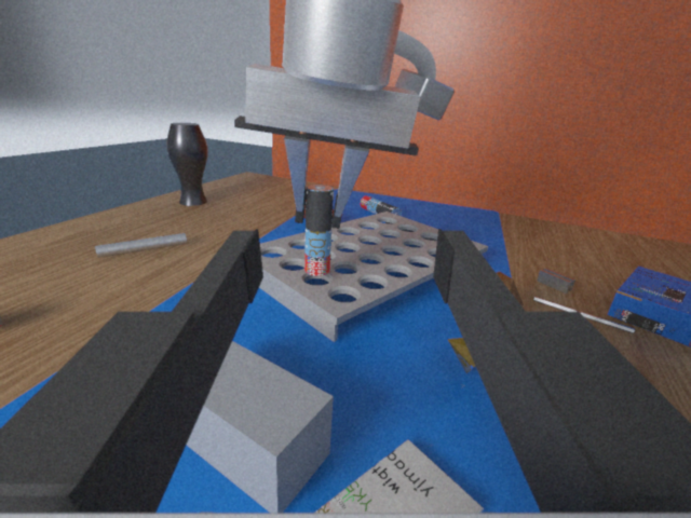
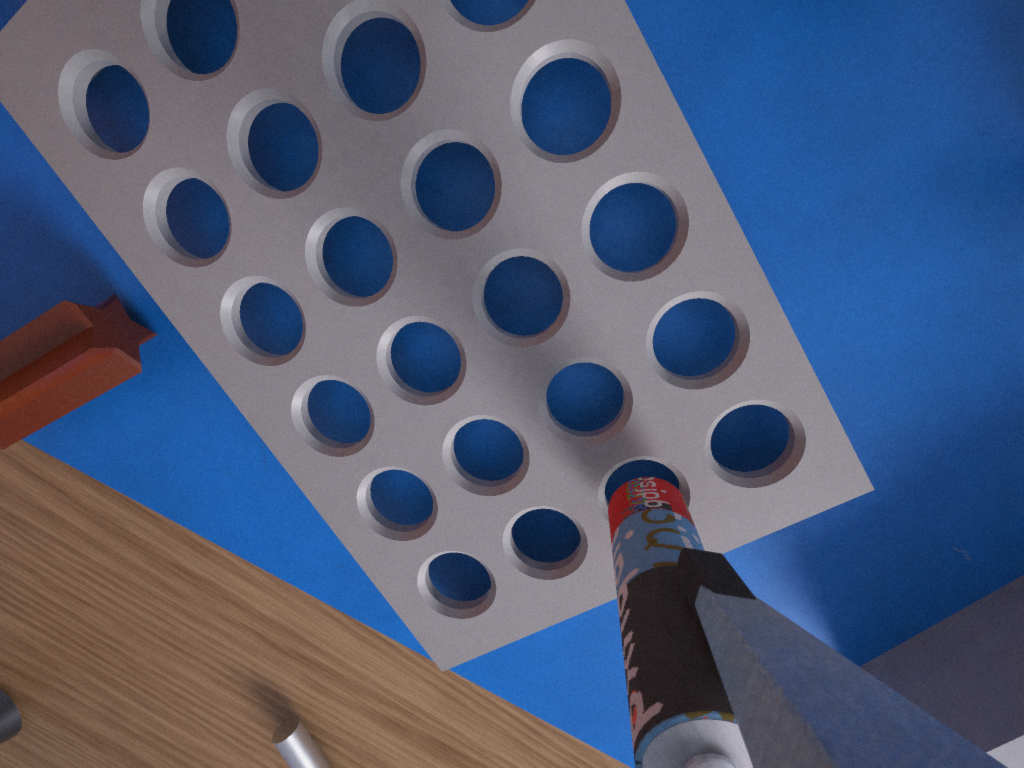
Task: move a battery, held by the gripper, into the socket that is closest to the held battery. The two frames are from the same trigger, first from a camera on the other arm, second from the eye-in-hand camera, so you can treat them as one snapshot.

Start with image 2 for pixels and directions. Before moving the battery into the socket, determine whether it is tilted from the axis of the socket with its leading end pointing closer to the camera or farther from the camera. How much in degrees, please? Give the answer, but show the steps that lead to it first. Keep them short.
Leading end at (646, 511)
50 mm back along its center line: (682, 657)
If it were straight, that would be at (682, 657)
The difference has a component of 0.0 px closer to the camera
At about 4.54 px/mm, that's 0.0 / 4.54 = 0.0 mm
Its tail end leans asin(0.0 / 50) = 0° that way
So: 0°
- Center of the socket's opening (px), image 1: (317, 278)
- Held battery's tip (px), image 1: (317, 270)
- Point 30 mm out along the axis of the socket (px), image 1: (318, 245)
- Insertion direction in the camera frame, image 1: [-0.06, 0.91, 0.41]
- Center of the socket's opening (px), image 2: (643, 497)
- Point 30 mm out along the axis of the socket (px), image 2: (659, 562)
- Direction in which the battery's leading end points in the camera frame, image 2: [0.12, -0.29, 0.95]
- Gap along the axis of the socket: 7.3 mm
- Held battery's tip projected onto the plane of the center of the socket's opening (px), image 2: (643, 497)
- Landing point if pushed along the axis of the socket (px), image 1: (317, 278)
